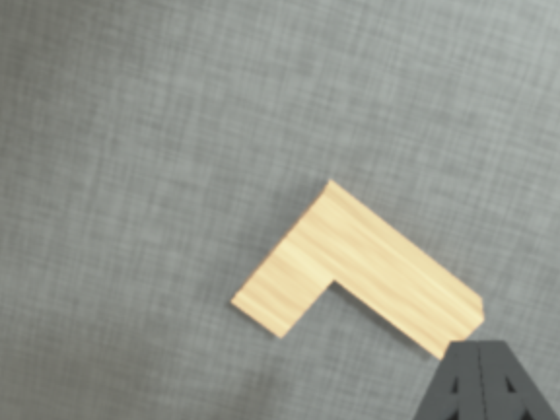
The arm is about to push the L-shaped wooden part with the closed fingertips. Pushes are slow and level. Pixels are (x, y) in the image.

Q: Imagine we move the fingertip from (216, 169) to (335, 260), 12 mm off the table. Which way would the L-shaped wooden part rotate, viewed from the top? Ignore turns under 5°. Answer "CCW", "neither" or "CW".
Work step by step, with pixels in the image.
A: In the image, it goes mostly right.
The center of mass is at (357, 273).
The push's line passes through the center of mass.
Pushing right, through the center of mass, slides it with almost no turn.
Answer: neither
